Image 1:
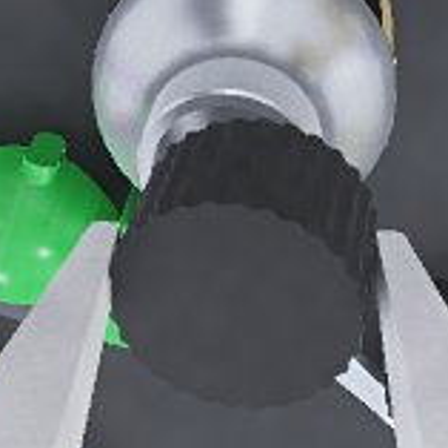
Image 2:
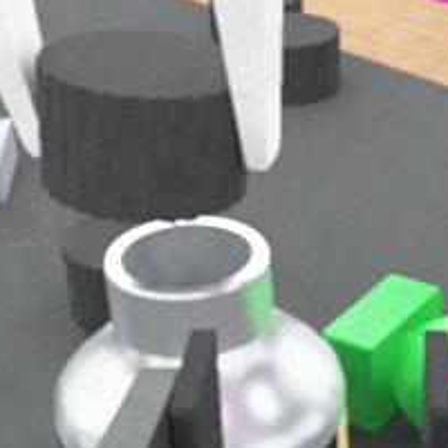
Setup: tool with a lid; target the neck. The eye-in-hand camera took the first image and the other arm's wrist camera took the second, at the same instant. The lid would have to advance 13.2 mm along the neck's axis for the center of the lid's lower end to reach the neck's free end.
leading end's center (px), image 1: [260, 220]
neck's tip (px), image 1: [226, 174]
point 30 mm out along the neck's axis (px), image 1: [203, 283]
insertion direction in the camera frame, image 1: [0.05, -0.46, 0.89]
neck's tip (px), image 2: [186, 254]
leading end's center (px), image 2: [145, 181]
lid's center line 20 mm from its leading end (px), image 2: [146, 65]
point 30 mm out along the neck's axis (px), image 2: [169, 89]
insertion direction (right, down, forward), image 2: [0.00, 0.80, 0.59]
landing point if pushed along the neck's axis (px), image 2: [153, 250]
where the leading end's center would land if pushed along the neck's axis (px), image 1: [266, 176]
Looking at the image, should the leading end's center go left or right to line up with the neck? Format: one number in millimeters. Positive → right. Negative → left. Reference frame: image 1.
-6
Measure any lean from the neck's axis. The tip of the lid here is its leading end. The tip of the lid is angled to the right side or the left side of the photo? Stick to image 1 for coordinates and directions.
It is angled to the right side.
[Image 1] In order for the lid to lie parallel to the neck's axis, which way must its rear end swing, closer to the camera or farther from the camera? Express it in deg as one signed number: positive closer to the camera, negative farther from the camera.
6
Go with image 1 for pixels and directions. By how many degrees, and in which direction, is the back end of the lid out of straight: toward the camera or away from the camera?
6°, away from the camera
